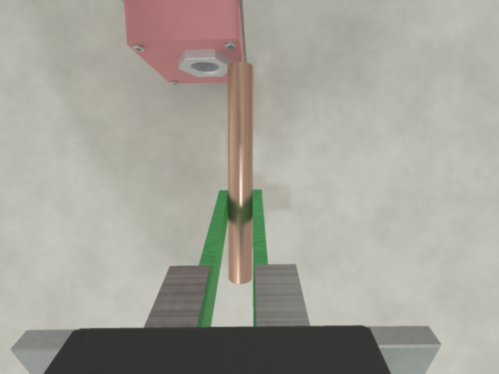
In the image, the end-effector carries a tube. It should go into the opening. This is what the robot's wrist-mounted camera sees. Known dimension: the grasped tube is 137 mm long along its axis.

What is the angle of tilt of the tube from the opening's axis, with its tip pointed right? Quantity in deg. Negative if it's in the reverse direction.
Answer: +1
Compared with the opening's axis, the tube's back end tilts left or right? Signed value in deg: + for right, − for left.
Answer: -1
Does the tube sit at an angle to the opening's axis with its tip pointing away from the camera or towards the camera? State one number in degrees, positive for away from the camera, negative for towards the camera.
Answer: 0
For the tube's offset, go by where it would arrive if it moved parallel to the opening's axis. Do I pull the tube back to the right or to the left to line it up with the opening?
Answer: left
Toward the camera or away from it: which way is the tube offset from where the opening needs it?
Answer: Toward
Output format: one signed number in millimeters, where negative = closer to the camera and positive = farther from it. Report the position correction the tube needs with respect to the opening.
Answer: 12
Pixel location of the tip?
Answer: (240, 67)
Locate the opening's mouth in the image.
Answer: (205, 68)
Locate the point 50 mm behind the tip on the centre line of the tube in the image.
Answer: (240, 148)
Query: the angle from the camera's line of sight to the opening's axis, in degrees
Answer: 70°
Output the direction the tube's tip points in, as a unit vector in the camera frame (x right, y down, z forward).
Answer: [0.01, -0.99, -0.10]
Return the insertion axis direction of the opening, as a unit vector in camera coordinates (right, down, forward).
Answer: [-0.02, -0.99, -0.11]
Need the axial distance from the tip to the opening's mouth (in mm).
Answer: 3 mm
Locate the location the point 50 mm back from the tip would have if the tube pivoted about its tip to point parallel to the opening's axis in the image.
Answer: (242, 148)
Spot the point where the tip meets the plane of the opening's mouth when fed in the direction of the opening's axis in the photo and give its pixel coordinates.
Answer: (240, 62)
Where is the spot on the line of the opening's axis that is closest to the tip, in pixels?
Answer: (205, 73)
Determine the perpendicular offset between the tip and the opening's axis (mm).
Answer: 25 mm
